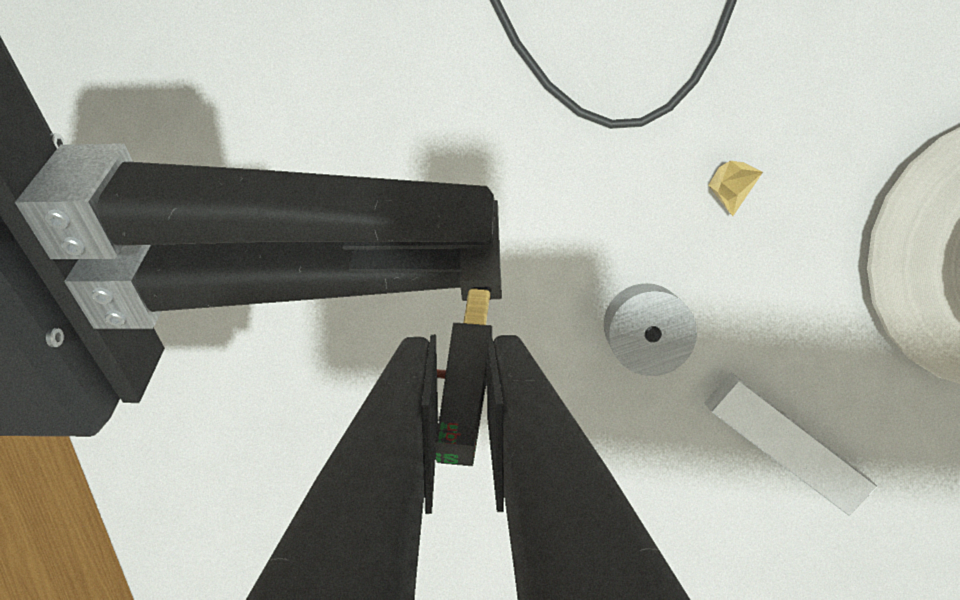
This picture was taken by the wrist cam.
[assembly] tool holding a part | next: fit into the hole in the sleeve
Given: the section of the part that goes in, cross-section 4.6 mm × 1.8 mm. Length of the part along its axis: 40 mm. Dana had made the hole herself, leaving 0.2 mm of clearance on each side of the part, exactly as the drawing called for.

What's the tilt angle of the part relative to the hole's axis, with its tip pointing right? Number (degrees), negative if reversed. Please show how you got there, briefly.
Tip at (479, 292)
30 mm back along its center line: (461, 407)
If it were straight, that would be at (480, 410)
The difference has a component of 18.5 px left
At about 5.61 px/mm, that's 18.5 / 5.61 = 3.3 mm
Its rear end leans asin(3.3 / 30) = 6° that way, so its tip points right
Answer: 6
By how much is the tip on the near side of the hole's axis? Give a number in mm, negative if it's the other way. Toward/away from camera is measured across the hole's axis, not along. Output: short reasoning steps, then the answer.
Tip at (479, 292), hole at (481, 290)
Gap along the axis ≈ 9.7 mm
Pushed straight in, it lands at (479, 261)
Its miss has a component of 28.8 px to the near side
Scale that way ≈ 3.3 px/mm
Offset = 28.8 / 3.3 = 8.7 mm
Answer: 8.7
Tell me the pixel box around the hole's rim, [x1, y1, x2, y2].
[470, 286, 492, 293]
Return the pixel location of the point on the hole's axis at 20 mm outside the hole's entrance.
(482, 358)
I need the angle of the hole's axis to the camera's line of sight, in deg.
44
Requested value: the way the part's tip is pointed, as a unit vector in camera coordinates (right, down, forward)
[0.10, -0.69, 0.72]
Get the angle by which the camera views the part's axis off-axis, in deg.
43
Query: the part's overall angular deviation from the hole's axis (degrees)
7
